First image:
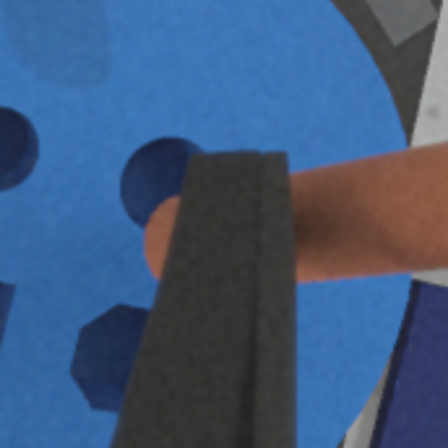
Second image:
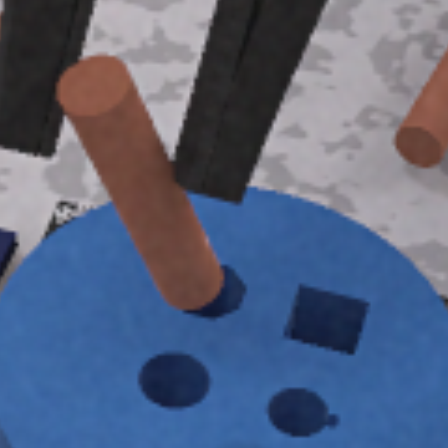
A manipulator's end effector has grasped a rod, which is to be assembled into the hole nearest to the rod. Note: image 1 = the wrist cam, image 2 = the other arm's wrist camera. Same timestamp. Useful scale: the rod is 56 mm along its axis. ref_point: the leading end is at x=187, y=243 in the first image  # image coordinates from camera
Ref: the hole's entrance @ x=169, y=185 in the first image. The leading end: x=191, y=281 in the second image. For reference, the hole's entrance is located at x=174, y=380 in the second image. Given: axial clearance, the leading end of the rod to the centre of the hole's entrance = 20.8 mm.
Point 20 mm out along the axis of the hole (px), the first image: x=198, y=202
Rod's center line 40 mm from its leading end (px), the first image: x=394, y=213
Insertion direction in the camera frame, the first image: [-0.30, 0.05, 0.95]
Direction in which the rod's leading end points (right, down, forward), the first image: [-0.58, 0.22, 0.78]
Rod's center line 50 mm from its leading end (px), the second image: x=105, y=108
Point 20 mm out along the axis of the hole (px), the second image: x=182, y=304
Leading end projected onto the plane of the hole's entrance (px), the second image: x=183, y=360
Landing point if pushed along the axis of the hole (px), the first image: x=158, y=222
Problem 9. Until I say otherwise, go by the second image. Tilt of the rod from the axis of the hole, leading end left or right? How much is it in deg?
Right, 18°
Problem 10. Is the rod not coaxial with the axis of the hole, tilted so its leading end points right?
Yes
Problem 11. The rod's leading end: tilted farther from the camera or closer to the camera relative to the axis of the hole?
Farther
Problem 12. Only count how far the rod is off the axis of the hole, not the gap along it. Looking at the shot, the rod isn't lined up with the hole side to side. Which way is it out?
Right
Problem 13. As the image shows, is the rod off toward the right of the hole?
Yes
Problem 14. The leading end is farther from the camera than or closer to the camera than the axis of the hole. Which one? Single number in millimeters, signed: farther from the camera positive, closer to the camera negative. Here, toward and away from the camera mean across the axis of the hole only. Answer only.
+4.5
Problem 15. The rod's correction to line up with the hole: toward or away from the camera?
Toward
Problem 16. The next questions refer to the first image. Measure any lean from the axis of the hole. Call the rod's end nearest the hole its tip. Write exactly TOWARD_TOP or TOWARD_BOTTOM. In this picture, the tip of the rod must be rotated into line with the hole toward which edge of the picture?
TOWARD_TOP
